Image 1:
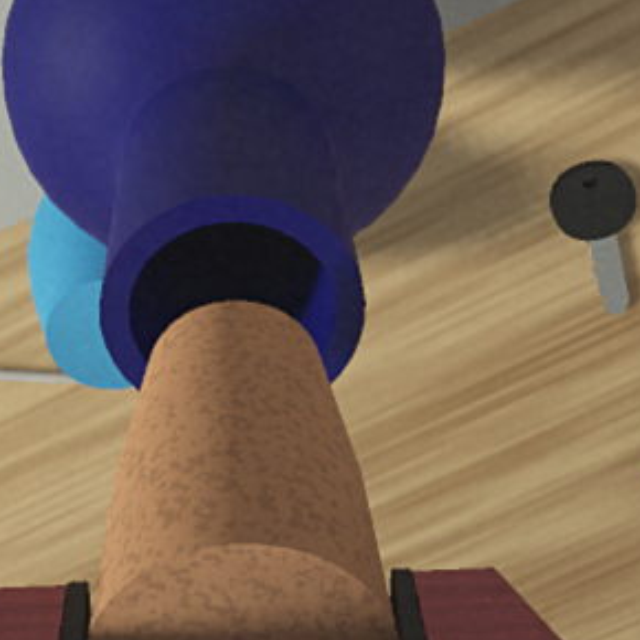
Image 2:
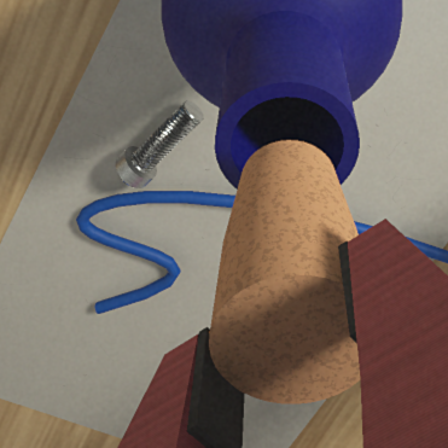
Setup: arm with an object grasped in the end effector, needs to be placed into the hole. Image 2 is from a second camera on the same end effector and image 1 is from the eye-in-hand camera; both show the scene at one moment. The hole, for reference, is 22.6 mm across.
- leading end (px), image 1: (235,375)
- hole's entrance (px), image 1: (232,313)
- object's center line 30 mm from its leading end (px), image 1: (241,618)
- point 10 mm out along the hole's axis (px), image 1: (234,370)
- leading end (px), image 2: (288,180)
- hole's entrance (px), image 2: (287,146)
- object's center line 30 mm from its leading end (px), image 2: (294,314)
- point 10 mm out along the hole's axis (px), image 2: (288,177)
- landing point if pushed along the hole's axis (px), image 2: (287,146)
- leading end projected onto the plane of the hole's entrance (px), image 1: (233,313)
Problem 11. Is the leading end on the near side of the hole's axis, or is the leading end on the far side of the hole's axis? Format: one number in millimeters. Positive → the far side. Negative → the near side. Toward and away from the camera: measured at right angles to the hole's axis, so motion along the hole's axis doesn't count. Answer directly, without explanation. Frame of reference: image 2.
0.0
